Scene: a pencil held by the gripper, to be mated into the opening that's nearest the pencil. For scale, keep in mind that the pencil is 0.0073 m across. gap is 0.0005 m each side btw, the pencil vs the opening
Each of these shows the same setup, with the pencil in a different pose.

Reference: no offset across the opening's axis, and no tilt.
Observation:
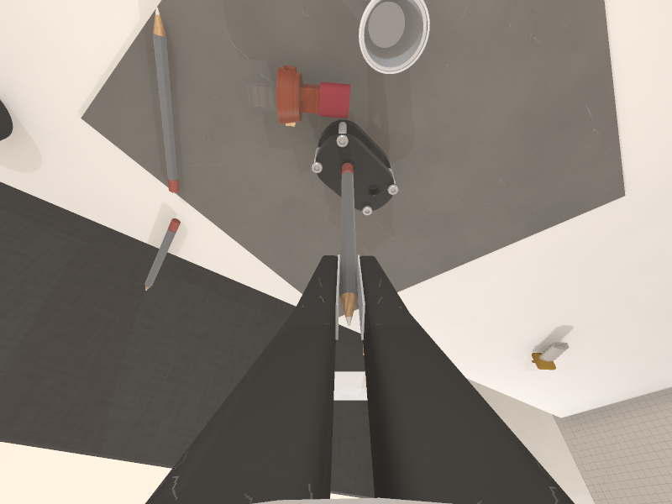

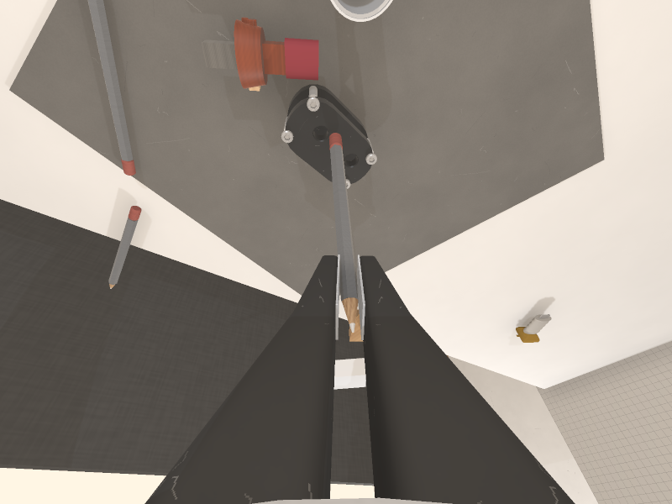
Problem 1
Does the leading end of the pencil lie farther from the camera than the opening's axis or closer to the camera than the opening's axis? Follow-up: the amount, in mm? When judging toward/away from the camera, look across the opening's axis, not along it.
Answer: Farther, 2 mm

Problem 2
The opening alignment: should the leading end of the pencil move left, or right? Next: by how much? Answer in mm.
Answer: Left, 8 mm
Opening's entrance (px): (320, 133)
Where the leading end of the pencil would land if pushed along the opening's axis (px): (335, 135)
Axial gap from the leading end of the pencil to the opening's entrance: 2 mm
